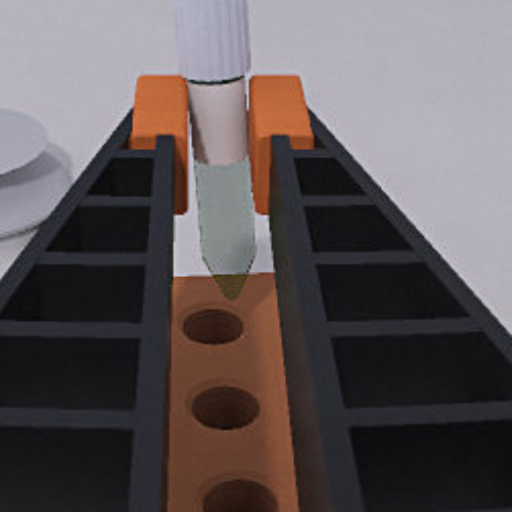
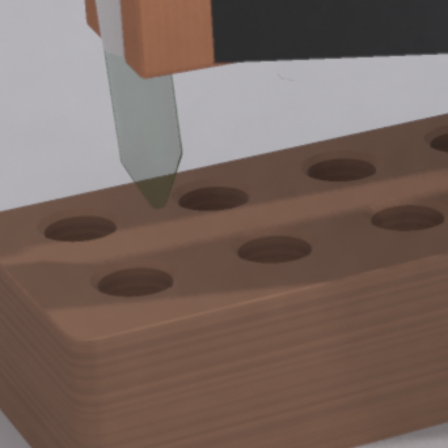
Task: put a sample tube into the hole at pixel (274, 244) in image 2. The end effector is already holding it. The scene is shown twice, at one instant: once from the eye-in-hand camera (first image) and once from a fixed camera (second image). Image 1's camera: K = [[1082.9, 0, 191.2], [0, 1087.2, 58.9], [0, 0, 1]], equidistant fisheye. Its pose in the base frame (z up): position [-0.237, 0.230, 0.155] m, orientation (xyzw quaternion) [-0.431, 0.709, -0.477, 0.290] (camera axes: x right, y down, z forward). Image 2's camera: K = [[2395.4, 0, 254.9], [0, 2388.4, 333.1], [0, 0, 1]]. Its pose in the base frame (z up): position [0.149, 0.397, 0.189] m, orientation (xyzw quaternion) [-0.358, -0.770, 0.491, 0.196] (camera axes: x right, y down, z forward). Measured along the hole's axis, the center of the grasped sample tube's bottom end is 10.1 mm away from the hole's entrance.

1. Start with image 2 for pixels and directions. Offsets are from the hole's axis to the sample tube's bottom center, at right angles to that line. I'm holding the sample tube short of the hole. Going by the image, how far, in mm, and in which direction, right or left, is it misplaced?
18.0 mm, left
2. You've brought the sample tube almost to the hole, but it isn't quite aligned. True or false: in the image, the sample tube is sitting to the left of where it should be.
True
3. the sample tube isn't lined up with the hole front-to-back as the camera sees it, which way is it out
forward, toward the camera
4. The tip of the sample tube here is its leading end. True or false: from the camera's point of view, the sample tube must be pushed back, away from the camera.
True
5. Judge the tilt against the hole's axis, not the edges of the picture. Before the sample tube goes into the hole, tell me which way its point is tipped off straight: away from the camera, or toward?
Away
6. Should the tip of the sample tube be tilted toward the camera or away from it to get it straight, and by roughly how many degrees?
Toward the camera, 5.8°
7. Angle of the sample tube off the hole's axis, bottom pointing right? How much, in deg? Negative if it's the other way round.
+3.3
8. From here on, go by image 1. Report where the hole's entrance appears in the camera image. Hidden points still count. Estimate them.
(225, 403)
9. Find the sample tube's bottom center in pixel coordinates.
(231, 296)
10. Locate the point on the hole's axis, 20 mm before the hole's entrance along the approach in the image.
(227, 310)
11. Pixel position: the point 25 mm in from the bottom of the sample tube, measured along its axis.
(222, 172)
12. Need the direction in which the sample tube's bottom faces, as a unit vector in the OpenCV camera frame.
[0.08, 0.95, 0.29]
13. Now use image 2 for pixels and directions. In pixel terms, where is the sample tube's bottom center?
(158, 205)
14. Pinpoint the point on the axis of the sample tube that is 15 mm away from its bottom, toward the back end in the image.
(146, 120)
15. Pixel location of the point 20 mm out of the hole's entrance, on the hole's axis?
(268, 129)
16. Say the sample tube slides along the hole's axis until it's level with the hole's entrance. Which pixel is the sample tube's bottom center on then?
(162, 262)
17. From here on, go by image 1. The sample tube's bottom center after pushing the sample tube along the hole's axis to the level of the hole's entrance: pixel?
(230, 340)
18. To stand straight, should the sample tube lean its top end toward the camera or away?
toward
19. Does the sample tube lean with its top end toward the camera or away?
away
